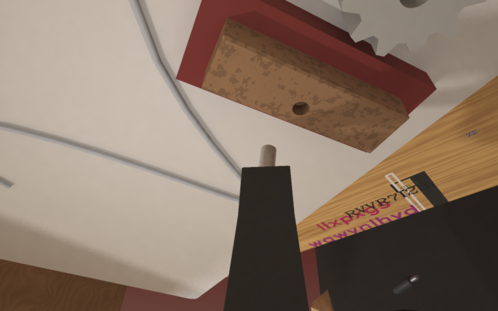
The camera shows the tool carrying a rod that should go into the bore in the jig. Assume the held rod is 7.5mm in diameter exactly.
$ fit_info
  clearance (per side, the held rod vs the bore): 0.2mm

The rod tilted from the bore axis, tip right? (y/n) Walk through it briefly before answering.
Tip at (268, 148)
10 mm back along its center line: (267, 165)
If it were straight, that would be at (268, 164)
The difference has a component of 2.1 px left
At about 2.15 px/mm, that's 2.1 / 2.15 = 1.0 mm
Its back end leans asin(1.0 / 10) = 6° that way, so its tip points right
=> yes
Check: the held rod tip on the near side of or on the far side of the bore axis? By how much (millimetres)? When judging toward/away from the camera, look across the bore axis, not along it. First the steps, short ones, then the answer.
Tip at (268, 148), bore at (300, 108)
Gap along the axis ≈ 7.7 mm
Pushed straight in, it lands at (268, 137)
Its miss has a component of 26.6 px to the far side
Scale that way ≈ 1.57 px/mm
Offset = 26.6 / 1.57 = 16.9 mm
=> far side, 16.9 mm
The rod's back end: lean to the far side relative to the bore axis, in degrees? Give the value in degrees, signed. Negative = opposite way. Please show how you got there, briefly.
If it were straight, the rod would be seen about 46° from end-on
It's seen about 51° from end-on
Its back end leans 51 - 46 = 5° to the far side, so its tip points to the near side
=> 5
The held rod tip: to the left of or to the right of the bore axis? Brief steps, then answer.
Tip at (268, 148), bore at (300, 108)
Gap along the axis ≈ 7.7 mm
Pushed straight in, it lands at (268, 137)
Its miss has a component of 33.6 px left
Scale that way ≈ 2.1 px/mm
Offset = 33.6 / 2.1 = 16.0 mm
=> left
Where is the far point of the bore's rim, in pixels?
(300, 115)
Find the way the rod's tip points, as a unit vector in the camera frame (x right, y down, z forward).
[0.12, -0.79, 0.60]
